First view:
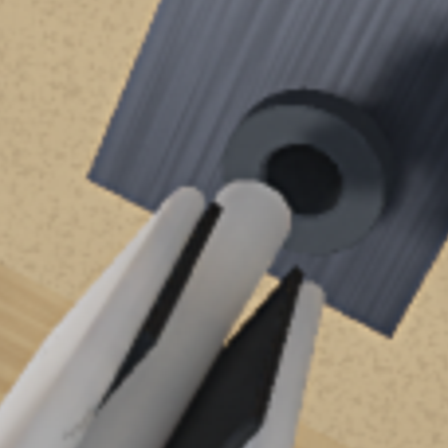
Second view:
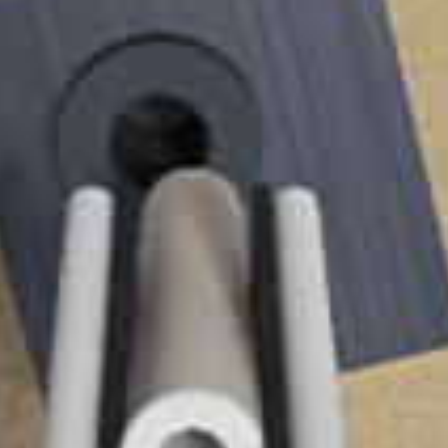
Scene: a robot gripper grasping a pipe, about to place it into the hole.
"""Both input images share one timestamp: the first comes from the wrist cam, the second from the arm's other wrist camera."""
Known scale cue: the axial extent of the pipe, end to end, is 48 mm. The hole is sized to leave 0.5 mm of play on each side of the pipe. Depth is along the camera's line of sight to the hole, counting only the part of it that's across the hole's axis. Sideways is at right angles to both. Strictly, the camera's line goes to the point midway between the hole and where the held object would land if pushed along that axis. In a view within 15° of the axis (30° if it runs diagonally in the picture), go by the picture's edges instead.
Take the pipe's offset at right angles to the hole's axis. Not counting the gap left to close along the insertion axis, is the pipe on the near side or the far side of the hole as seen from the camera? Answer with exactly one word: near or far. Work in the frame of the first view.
near
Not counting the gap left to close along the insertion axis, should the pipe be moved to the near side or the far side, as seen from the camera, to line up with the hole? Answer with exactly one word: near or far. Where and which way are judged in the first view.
far
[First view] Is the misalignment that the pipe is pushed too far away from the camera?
No
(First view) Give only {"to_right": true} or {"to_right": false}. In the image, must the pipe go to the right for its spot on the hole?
{"to_right": true}
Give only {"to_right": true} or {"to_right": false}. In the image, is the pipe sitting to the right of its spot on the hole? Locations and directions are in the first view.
{"to_right": false}
